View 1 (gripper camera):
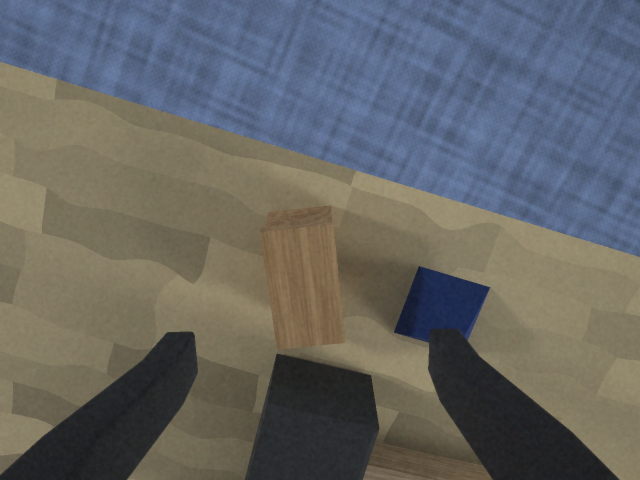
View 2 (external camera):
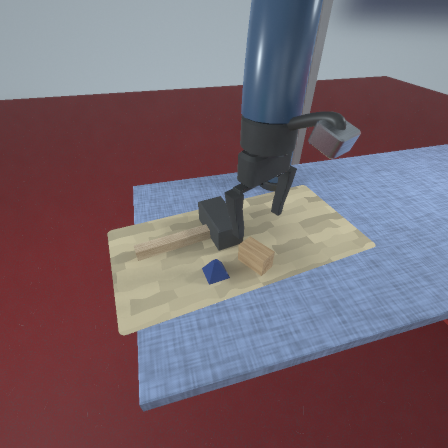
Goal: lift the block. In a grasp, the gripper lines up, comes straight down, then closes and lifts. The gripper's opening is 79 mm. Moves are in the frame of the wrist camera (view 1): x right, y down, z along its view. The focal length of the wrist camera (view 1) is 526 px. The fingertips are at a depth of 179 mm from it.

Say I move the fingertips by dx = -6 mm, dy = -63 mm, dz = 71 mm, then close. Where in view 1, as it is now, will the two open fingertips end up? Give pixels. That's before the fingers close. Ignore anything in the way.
(219, 188) and (385, 185)

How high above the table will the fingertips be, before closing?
17 mm

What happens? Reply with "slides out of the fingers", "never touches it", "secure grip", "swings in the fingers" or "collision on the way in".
never touches it

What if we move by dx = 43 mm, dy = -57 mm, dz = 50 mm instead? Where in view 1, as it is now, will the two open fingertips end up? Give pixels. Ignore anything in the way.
(321, 197) and (504, 194)

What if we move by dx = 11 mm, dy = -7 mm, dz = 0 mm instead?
(229, 331) and (462, 329)
